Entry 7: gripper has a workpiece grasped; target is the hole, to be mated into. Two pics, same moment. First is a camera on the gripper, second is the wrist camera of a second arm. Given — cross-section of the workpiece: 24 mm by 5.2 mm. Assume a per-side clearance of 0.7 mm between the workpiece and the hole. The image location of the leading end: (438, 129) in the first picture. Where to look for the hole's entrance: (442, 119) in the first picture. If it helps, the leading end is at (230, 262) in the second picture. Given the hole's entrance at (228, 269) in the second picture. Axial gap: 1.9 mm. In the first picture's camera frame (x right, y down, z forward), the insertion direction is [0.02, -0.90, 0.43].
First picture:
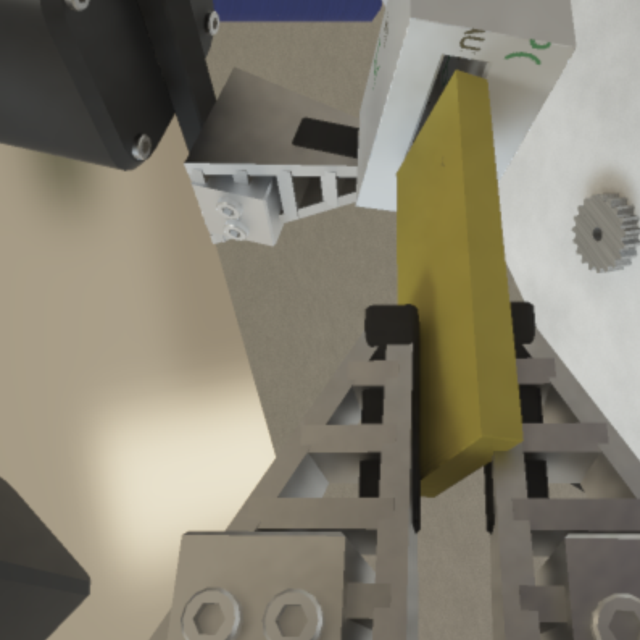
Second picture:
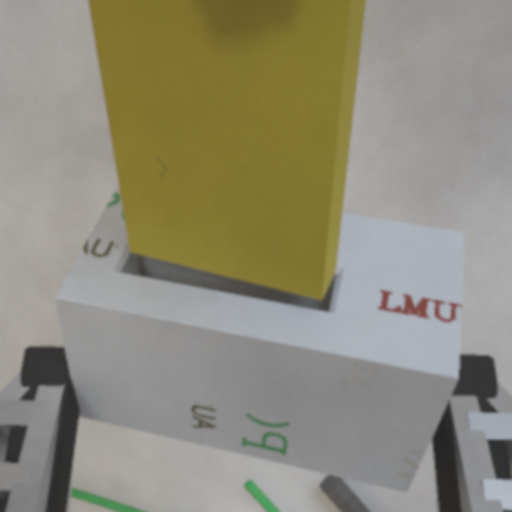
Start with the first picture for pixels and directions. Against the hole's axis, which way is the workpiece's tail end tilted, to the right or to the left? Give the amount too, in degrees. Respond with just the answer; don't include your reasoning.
right, 1°
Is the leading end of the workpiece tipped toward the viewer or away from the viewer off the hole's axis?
away
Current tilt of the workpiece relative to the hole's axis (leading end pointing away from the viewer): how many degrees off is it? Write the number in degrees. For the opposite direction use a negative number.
4
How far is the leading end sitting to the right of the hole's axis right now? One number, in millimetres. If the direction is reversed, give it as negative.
-1
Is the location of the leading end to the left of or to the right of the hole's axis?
left
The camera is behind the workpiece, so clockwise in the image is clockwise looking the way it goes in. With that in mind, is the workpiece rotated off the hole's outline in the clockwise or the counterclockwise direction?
It's rotated off in the clockwise direction.
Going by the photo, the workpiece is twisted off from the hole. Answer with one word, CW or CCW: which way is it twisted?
CW
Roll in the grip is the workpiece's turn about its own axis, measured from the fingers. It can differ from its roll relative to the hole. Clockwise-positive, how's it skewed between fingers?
+26°
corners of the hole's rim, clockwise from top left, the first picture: (444, 57), (487, 64), (441, 170), (405, 164)
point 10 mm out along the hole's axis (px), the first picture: (443, 169)
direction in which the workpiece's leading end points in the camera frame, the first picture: [0.00, -0.87, 0.49]
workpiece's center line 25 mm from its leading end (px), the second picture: (223, 54)
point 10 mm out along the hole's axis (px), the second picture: (231, 202)
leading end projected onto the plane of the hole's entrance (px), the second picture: (229, 274)
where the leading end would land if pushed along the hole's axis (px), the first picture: (438, 120)
